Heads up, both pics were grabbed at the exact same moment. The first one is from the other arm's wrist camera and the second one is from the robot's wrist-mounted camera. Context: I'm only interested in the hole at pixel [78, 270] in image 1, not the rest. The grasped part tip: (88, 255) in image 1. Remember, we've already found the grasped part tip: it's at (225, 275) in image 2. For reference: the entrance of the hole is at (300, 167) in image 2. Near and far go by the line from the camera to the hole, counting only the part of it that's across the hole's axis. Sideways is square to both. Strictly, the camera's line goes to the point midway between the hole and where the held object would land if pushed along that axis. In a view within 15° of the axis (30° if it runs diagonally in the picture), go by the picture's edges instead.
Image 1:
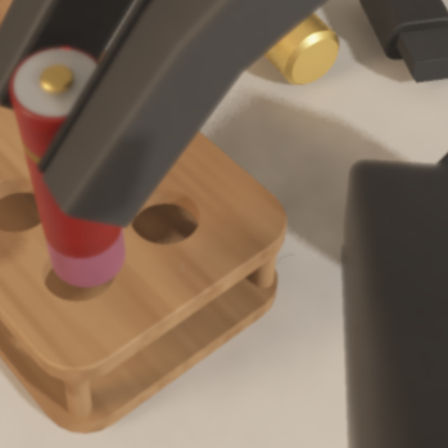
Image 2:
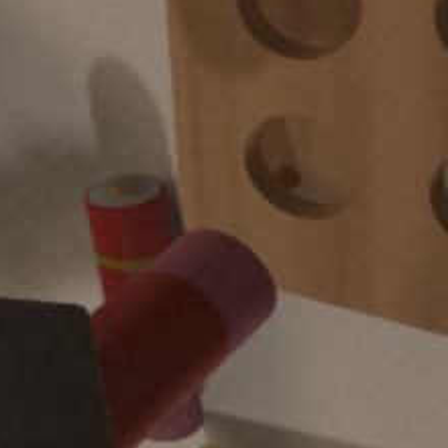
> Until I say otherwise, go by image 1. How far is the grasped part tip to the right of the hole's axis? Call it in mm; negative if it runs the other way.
+2.2
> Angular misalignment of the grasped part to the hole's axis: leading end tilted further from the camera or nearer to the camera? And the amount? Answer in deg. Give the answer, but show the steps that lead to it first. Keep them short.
If it were straight, the grasped part would be seen about 37° from end-on
It's seen about 31° from end-on
Its rear end leans 37 - 31 = 6° nearer to the camera, so its leading end points further from the camera
Answer: Further, 6 degrees
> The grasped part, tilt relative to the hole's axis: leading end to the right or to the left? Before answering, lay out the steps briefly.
Leading end at (88, 255)
50 mm back along its center line: (57, 81)
If it were straight, that would be at (67, 55)
The difference has a component of 12.4 px to the left
At about 6.75 px/mm, that's 12.4 / 6.75 = 1.8 mm
Its rear end leans asin(1.8 / 50) = 2° that way, so its leading end points to the right
Answer: Right
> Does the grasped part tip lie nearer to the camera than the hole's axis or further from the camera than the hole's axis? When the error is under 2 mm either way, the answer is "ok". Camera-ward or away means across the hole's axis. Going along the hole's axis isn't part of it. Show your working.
Image 1: leading end at (88, 255), hole at (78, 270)
Image 2: leading end at (225, 275), hole at (300, 167)
Let g be the gap along the axis, d the offset away from image 1's camera, and s the offset to the right in image 1
s ≈ 2.2 mm
In image 1 it looks 2.8 mm out along the axis: 0.59 g + 0.81 d - 0.01 s = 2.8
In image 2 it looks 16.2 mm out along the axis: 0.59 g - 0.8 d - 0.11 s = 16.2
Solving: g = 16.4 mm, d = -8.5 mm
Answer: Nearer
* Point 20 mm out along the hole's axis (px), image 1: (71, 210)
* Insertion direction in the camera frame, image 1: [0.00, 0.63, 0.78]
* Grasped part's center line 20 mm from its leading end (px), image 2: (131, 361)
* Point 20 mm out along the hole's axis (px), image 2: (226, 236)
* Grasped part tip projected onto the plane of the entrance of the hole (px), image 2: (283, 218)
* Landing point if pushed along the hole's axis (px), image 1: (93, 303)
